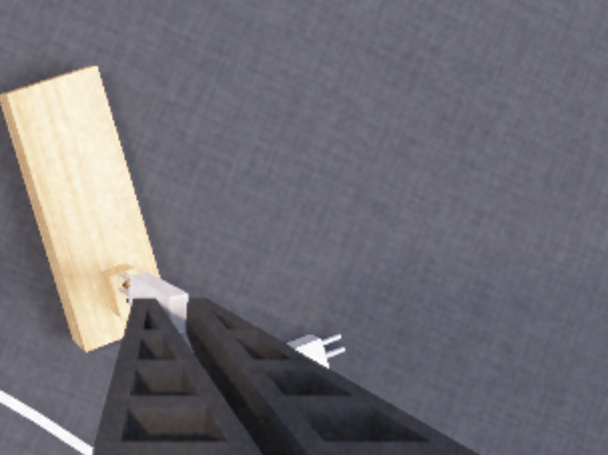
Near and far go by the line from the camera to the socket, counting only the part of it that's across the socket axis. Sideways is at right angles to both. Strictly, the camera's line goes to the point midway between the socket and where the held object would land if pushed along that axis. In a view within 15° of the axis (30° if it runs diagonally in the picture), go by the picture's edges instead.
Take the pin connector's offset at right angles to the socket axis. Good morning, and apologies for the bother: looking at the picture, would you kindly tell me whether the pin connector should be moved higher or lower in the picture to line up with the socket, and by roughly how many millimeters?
Lower, by 1 mm

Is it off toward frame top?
Yes

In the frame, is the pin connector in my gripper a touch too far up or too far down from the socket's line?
up

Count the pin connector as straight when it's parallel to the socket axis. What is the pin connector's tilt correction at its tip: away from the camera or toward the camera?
The tip needs 16° away from the camera.

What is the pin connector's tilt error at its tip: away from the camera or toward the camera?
The tip is off by 16° toward the camera.

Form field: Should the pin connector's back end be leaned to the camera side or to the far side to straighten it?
The back end should be leaned 16° to the camera side.

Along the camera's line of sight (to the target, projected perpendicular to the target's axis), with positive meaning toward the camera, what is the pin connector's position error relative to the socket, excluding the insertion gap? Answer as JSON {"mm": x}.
{"mm": 4}

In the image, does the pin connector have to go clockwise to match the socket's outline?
No.

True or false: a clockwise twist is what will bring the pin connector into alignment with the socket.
False

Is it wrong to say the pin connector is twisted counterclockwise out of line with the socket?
Yes
